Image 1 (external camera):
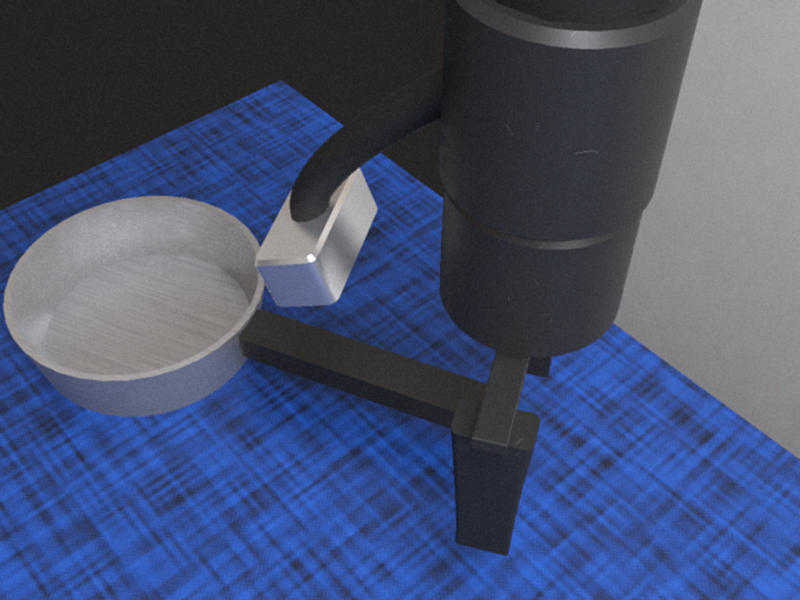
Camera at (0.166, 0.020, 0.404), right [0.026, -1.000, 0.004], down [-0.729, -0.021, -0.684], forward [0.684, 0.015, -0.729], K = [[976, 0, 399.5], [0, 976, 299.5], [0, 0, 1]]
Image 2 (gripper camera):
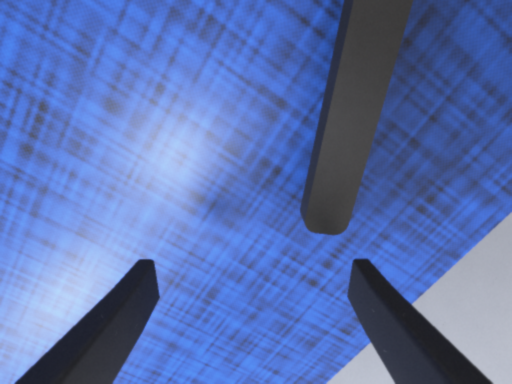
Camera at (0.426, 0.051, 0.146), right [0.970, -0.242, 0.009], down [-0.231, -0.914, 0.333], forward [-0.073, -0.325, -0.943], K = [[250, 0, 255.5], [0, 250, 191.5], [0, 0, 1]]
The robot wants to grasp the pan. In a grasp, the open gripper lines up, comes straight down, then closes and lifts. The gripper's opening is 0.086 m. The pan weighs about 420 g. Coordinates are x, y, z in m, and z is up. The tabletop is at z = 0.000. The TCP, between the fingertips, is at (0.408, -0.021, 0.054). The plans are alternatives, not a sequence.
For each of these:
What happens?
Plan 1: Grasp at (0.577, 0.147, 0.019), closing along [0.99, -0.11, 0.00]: It swings in the fingers, since they grip too far from its center of mass.
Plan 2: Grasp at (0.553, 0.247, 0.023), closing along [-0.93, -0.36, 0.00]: A finger hits the pan on the way in.
